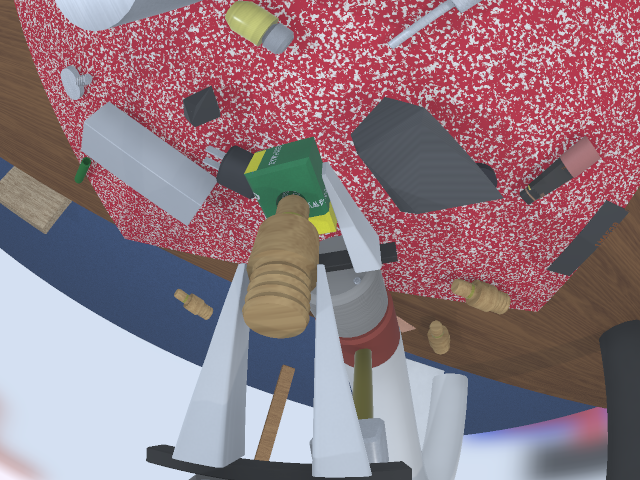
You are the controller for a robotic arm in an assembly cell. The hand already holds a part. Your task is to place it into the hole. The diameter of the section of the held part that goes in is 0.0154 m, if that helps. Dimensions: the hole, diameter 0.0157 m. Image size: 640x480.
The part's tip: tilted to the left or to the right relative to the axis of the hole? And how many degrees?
Left, 2°

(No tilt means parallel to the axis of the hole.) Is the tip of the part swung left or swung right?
It's swung left.

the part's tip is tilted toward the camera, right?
no

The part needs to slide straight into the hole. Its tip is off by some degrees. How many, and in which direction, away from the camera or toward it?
2 degrees, away from the camera.
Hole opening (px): (291, 204)
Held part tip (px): (294, 206)
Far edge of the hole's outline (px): (288, 215)
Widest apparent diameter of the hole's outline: 32 px
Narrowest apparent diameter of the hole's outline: 25 px
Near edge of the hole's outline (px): (294, 191)
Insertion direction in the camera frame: [0.08, -0.68, 0.73]
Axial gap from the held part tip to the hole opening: 2.5 mm
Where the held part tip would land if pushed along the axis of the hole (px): (294, 202)
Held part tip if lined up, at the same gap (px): (290, 207)
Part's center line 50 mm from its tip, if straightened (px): (275, 287)
